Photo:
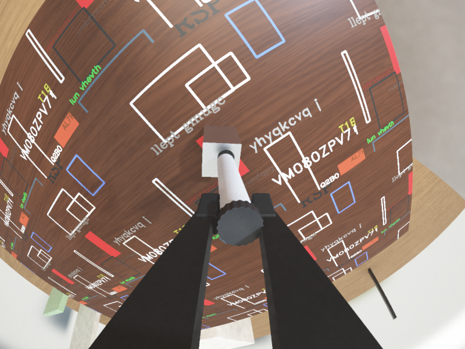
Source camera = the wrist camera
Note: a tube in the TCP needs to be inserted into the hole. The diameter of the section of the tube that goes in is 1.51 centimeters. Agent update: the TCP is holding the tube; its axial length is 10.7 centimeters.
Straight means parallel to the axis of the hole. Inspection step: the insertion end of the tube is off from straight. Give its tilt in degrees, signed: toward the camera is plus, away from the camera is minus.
-13.7°
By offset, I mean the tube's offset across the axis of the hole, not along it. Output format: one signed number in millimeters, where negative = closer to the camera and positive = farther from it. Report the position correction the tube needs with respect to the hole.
1.9
